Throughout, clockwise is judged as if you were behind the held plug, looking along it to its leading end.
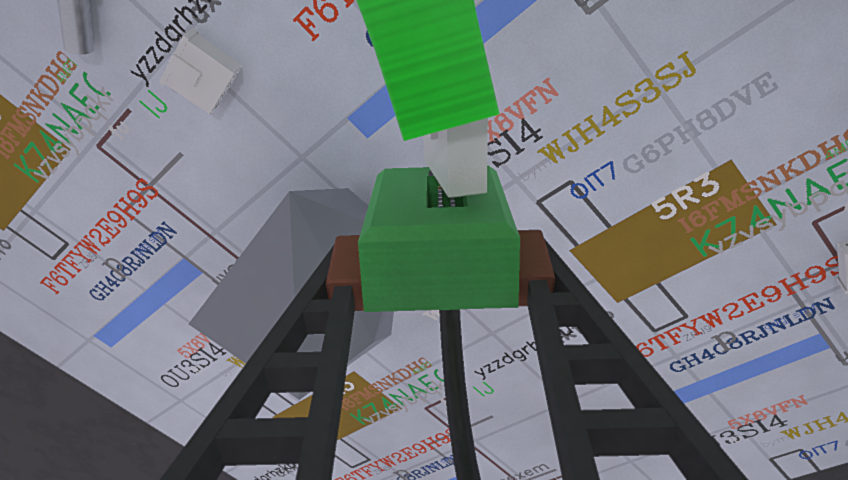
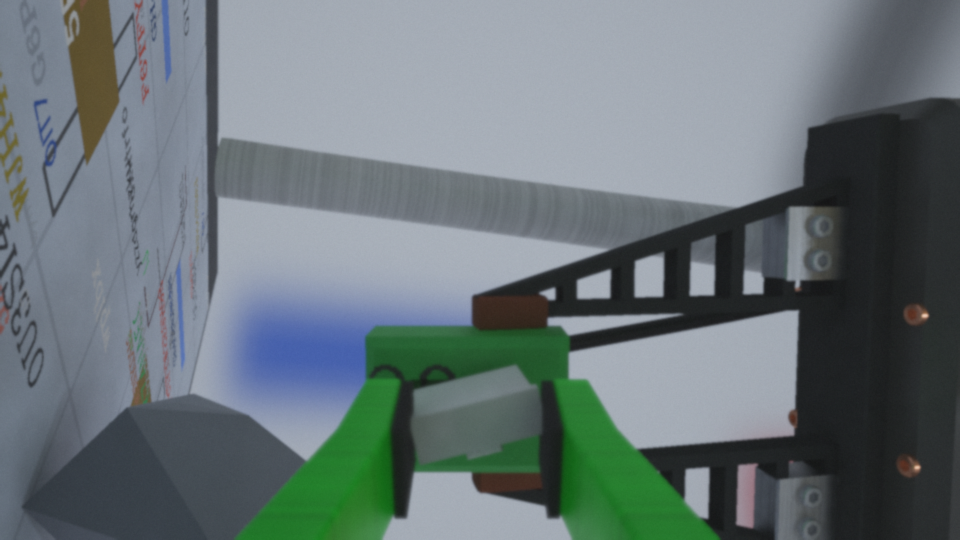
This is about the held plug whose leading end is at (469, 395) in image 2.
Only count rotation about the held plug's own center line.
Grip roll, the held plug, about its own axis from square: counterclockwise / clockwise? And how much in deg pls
Counterclockwise, 13 deg
